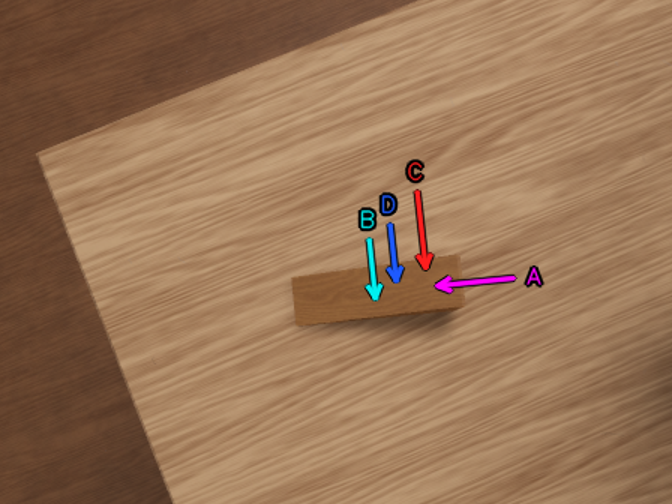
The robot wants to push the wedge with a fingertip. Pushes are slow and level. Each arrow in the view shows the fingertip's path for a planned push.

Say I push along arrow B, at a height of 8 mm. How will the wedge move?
It slides, and turns counterclockwise by about 35° (seen from above).
